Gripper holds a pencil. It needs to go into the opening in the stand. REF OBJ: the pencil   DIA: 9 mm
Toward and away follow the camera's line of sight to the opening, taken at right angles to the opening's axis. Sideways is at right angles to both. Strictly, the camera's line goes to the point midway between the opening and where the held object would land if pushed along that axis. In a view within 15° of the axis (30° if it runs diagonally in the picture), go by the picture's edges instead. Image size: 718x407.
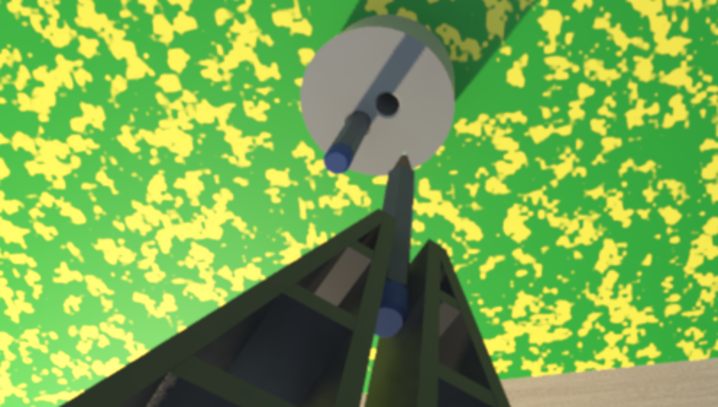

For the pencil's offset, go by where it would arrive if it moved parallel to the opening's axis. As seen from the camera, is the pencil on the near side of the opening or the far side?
far
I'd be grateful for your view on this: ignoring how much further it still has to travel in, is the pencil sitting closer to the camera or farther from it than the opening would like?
farther
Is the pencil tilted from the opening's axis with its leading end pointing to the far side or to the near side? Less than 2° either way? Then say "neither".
Near side
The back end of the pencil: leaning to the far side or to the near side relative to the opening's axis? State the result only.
Far side
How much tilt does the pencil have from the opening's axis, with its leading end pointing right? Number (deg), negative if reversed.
-3
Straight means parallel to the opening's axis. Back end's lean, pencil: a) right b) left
a
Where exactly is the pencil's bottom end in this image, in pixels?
[404, 152]
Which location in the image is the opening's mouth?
[387, 104]
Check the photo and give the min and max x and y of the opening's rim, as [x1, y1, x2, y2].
[375, 93, 399, 116]
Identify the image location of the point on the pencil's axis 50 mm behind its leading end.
[395, 228]
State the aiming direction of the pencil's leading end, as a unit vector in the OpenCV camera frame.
[-0.07, -0.40, 0.91]
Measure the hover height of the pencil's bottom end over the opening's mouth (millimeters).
41.3 mm
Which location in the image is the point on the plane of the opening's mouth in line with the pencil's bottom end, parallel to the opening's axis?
[413, 118]
